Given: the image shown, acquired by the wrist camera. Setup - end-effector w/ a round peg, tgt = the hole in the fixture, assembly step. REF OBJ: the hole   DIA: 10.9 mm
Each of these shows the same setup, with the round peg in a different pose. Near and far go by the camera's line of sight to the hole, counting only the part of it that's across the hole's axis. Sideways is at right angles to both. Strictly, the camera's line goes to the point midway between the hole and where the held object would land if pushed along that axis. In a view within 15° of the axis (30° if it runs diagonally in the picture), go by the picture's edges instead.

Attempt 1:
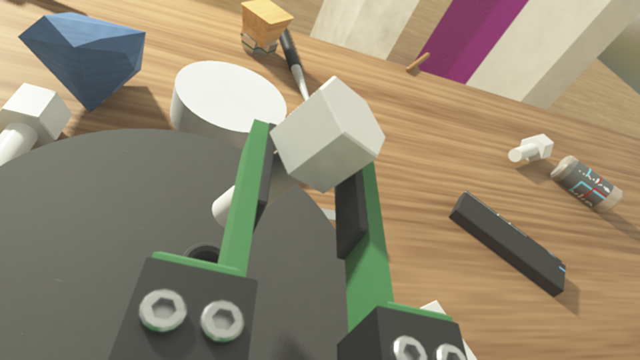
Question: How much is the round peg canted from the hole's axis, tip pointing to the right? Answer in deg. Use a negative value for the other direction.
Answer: -22
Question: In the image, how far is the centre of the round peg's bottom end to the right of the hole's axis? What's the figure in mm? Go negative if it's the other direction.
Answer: 0.1

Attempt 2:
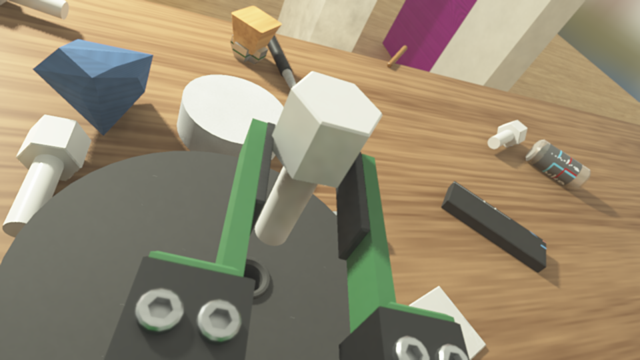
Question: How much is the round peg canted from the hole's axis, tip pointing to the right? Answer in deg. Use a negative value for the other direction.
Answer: 0
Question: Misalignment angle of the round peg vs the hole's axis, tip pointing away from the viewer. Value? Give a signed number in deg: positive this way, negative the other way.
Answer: 0
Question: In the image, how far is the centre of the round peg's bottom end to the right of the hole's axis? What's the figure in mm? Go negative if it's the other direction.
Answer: 0.0

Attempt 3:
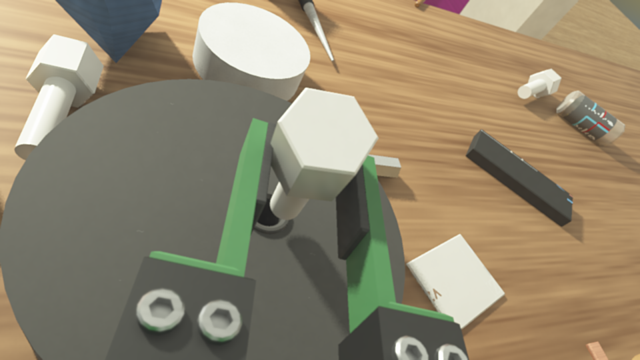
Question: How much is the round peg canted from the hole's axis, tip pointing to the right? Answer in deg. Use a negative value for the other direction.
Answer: 1
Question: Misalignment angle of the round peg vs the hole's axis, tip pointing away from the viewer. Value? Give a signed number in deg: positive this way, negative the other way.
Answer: 16
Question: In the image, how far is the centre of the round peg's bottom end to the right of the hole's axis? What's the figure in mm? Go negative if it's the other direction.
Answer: 4.2

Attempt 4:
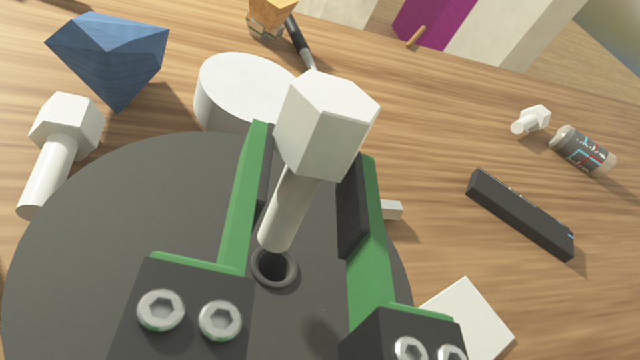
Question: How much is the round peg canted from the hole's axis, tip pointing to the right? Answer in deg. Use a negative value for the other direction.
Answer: 4
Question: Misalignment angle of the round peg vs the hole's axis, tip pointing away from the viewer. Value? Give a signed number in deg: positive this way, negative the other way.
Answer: -7
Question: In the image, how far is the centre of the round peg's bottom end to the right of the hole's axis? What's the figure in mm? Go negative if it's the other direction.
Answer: -4.4

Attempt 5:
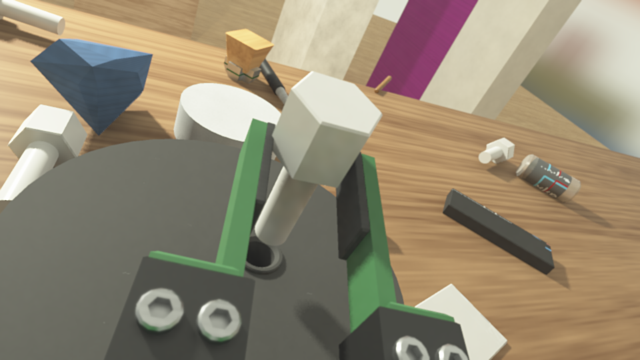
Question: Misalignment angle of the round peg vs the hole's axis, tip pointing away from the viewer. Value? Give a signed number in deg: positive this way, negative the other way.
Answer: 8
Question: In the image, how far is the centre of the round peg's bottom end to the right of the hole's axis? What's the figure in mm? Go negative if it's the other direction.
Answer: 0.8

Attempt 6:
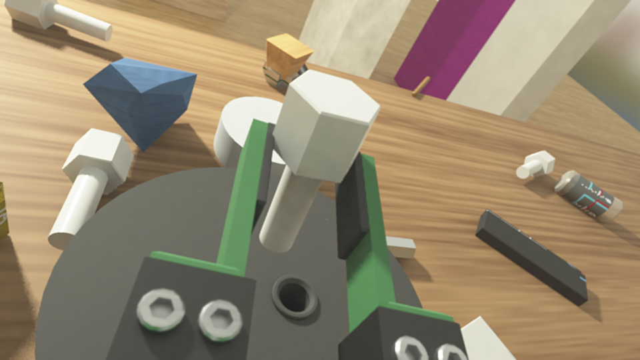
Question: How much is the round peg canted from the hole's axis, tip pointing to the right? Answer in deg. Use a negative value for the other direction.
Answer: 3
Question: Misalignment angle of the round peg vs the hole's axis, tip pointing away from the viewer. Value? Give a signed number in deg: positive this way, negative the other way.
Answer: 0
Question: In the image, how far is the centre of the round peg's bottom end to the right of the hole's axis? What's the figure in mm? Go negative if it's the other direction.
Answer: -14.1

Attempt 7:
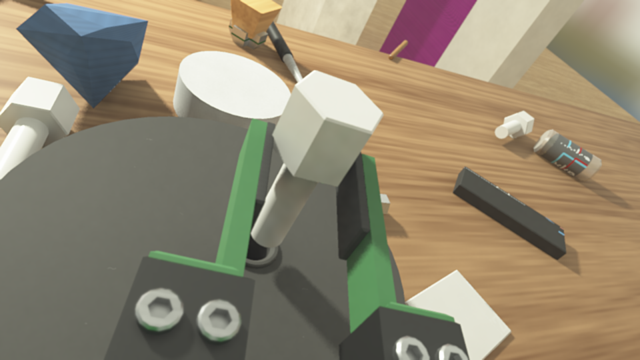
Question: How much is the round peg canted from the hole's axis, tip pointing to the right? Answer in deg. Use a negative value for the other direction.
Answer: -2
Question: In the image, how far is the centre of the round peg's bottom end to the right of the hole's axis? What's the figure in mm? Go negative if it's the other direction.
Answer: 2.2

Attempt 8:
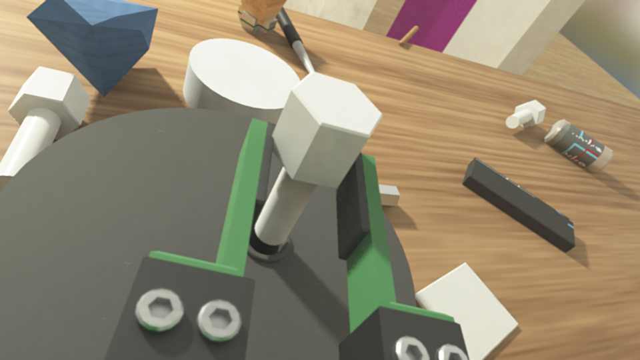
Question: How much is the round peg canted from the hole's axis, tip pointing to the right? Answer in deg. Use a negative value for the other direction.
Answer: 0
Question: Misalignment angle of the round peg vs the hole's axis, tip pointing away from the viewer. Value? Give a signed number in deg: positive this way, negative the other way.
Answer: 0
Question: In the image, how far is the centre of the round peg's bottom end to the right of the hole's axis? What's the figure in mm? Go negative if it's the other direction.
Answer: 0.3
